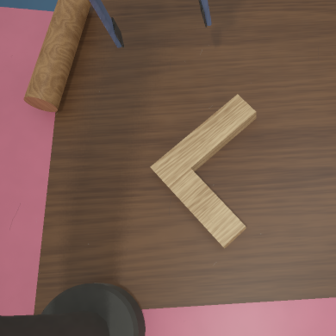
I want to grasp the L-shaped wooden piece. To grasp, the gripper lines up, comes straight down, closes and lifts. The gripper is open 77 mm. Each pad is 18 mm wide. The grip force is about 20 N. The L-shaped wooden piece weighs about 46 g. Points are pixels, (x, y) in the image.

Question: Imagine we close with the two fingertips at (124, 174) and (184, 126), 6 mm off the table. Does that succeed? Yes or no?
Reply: No
